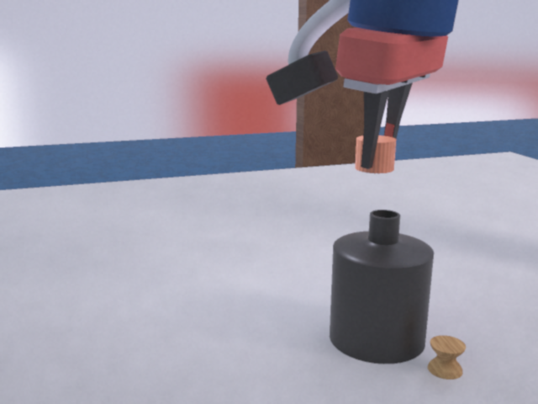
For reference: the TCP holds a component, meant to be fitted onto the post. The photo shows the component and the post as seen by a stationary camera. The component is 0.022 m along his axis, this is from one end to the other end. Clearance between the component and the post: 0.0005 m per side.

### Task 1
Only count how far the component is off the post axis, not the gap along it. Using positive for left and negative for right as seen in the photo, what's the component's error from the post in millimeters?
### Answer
+9 mm
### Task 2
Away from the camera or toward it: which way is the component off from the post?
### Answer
away
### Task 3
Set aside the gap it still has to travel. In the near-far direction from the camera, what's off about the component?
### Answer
It's too far from the camera.
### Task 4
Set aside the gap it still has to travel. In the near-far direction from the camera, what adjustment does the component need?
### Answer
Move it nearer the camera.
